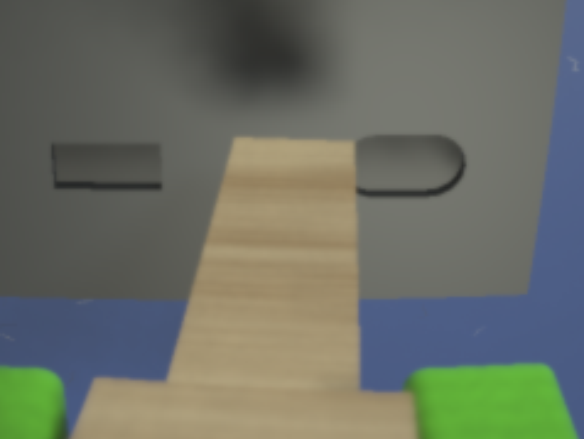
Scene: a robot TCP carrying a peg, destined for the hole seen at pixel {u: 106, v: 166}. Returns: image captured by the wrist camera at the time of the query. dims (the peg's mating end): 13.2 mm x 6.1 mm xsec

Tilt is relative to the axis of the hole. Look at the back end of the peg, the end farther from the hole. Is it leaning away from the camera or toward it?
Toward it
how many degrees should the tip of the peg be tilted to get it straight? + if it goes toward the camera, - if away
+7.3°
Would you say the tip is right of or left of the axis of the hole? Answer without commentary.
Right
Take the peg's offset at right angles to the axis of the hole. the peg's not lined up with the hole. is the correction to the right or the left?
to the left
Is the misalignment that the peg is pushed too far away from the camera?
No
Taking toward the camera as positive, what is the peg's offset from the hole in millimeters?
8 mm
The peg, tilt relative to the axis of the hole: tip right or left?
Right
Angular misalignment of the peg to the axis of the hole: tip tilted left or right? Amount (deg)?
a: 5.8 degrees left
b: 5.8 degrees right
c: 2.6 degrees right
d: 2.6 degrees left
b
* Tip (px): (293, 165)
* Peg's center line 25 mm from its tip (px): (282, 261)
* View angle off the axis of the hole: 29.0 degrees
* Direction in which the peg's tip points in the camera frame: [0.09, -0.24, 0.97]
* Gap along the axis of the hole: 12 mm
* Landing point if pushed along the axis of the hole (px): (289, 118)
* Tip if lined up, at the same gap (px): (96, 216)
